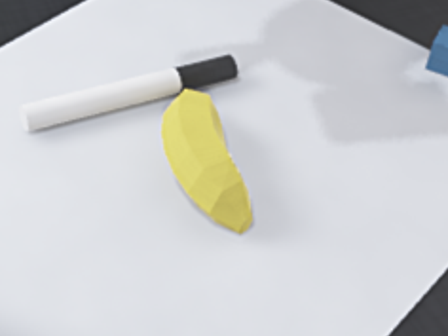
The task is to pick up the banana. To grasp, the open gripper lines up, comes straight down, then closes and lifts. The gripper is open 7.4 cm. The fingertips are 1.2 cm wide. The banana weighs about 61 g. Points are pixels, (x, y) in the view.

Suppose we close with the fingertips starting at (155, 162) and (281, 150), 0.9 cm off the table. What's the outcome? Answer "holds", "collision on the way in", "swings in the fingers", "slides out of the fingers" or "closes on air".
holds
